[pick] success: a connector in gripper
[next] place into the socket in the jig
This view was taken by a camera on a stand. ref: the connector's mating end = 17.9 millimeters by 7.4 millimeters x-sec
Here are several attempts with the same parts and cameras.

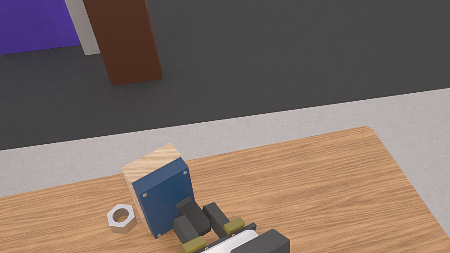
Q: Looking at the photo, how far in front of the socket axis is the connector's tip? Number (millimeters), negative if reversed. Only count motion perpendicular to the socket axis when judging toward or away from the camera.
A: 0

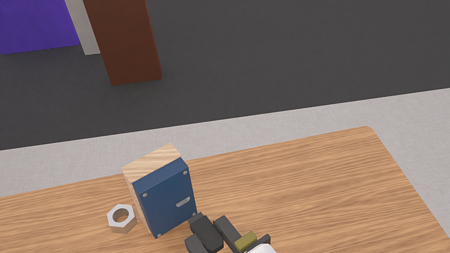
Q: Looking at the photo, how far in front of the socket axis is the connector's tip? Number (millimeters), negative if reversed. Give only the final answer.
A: 0
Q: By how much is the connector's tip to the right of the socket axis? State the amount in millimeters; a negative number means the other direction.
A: 0

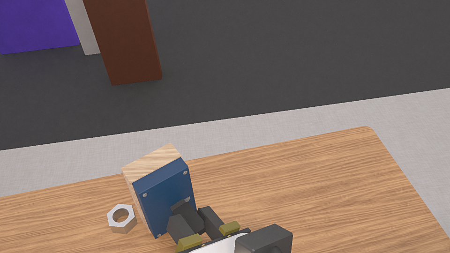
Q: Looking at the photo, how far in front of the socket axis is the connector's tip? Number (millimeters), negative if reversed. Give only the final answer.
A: +5
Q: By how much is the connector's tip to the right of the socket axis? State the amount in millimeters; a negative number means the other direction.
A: -7

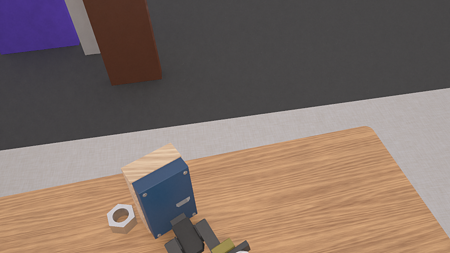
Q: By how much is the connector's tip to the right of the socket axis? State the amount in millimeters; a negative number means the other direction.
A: -16

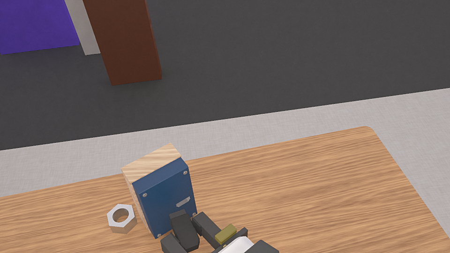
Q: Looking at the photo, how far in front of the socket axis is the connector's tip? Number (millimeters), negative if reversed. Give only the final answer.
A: +5
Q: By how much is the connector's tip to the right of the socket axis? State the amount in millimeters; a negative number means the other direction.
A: -13

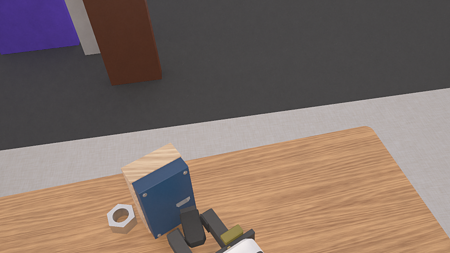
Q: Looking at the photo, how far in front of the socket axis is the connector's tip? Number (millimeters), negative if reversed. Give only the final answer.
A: +3
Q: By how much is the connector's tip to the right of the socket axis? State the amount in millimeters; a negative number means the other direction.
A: -1
